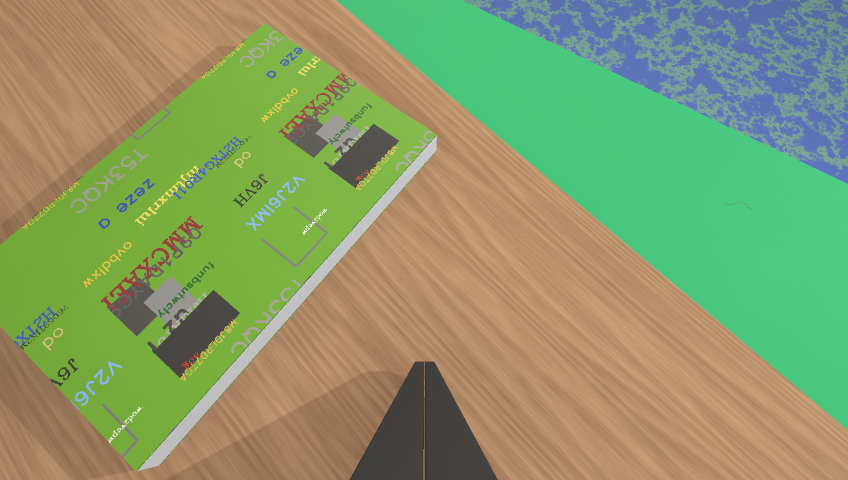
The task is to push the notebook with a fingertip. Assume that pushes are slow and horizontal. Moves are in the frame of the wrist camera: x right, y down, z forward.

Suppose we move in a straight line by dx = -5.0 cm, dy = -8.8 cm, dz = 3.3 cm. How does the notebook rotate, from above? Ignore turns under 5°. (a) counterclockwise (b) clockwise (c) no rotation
a
